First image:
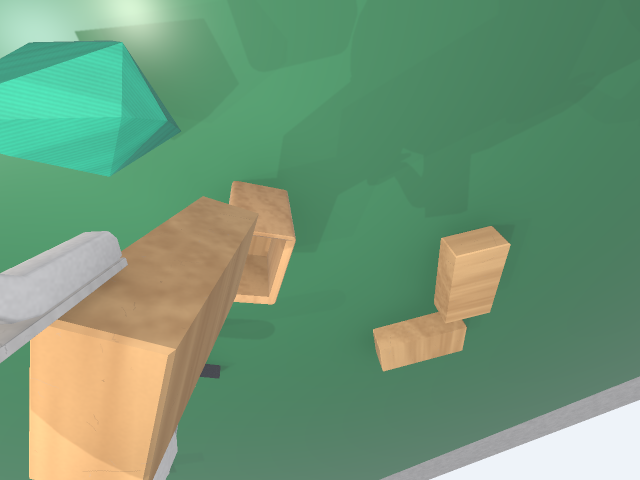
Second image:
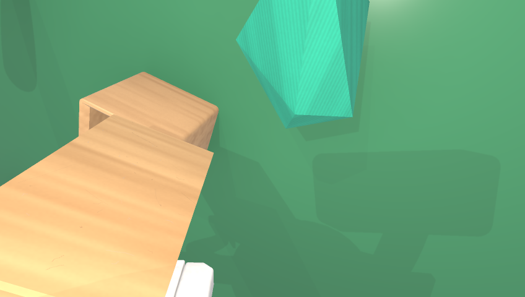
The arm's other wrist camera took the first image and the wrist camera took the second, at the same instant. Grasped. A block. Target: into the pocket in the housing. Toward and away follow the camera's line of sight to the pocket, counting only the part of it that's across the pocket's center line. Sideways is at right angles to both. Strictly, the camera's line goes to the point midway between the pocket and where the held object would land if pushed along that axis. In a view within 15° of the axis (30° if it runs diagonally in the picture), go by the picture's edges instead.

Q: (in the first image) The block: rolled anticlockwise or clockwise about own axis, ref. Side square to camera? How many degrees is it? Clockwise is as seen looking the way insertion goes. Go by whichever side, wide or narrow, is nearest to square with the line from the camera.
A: Anticlockwise, 20 deg

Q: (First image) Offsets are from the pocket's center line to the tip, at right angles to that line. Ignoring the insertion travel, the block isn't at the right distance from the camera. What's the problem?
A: It's too close to the camera.

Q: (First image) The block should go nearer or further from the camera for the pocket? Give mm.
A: Further, 23.5 mm.

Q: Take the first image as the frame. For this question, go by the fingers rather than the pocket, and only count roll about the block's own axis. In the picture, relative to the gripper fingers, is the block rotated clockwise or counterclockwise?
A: It's rotated clockwise.

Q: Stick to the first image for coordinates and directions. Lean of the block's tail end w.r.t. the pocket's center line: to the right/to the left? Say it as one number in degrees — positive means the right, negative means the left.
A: -12

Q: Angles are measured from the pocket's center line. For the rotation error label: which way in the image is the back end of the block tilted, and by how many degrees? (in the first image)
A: Left, 12°

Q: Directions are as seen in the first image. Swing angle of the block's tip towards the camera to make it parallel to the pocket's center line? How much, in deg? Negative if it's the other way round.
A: 16

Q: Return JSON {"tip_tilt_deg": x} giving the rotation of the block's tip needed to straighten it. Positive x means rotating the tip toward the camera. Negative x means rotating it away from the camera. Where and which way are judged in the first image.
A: {"tip_tilt_deg": 16}

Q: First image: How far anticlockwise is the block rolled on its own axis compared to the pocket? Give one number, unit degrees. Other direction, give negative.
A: -3

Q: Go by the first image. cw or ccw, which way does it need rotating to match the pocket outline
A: ccw
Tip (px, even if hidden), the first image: (221, 248)
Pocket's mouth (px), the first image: (254, 271)
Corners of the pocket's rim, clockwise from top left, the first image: (235, 236), (286, 243), (269, 299), (224, 296)
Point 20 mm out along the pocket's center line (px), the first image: (254, 305)
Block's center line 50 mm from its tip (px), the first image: (155, 336)
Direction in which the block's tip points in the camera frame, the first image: [-0.01, -0.36, 0.93]
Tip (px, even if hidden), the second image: (157, 157)
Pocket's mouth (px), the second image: (123, 149)
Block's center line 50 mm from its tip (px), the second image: (87, 251)
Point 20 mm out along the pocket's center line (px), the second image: (86, 175)
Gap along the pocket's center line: 12.8 mm
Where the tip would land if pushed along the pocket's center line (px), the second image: (176, 141)
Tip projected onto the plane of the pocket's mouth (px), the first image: (223, 227)

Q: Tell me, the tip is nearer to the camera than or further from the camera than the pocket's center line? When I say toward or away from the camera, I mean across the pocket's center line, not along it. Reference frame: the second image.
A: Nearer

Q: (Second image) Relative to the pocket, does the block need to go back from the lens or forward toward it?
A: Back from the lens, 25.1 mm.
